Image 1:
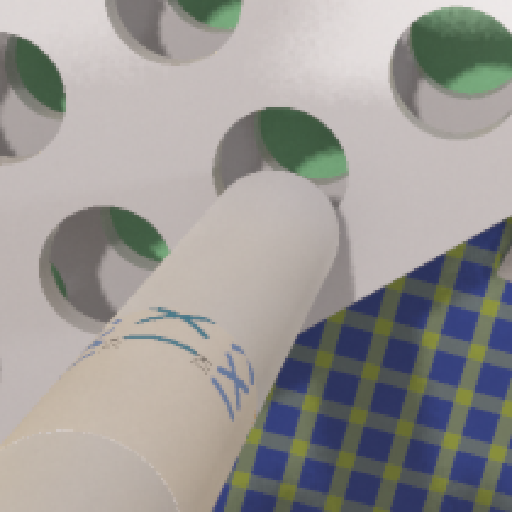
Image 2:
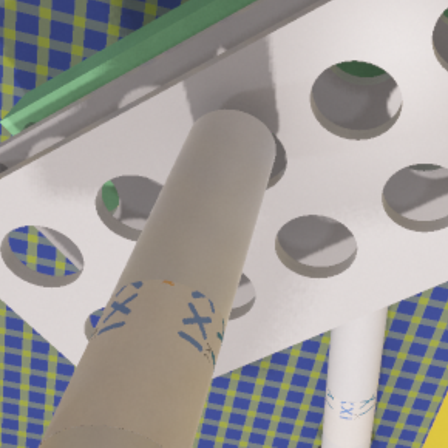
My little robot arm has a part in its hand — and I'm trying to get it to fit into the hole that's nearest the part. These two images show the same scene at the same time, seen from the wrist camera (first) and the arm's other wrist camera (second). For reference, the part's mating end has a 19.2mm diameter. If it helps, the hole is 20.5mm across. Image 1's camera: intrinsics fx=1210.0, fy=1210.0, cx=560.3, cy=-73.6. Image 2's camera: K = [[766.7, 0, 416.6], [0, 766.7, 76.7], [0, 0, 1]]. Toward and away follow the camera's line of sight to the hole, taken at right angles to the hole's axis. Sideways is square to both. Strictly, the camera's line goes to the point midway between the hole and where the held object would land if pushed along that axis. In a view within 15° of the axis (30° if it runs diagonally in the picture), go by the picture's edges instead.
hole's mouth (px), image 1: (280, 173)
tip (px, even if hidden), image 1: (275, 231)
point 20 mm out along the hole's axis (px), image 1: (247, 218)
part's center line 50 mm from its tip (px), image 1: (168, 391)
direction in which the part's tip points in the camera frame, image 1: [-0.01, -0.09, 1.00]
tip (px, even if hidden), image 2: (233, 143)
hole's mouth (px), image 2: (242, 157)
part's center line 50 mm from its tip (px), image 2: (167, 318)
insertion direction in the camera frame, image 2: [0.01, -0.48, 0.88]
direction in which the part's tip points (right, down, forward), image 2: [0.01, -0.50, 0.87]
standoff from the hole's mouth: 5 mm
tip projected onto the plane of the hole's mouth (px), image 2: (238, 131)
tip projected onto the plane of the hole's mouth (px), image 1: (283, 219)

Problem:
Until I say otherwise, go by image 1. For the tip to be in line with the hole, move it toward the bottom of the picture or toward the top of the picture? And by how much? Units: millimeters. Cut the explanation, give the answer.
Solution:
up, 7 mm

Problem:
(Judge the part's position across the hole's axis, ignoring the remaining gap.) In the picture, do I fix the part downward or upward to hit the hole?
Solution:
Fix it upward in the picture.

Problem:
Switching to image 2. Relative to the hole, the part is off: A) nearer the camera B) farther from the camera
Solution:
A

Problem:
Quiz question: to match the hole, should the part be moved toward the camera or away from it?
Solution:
Away from it
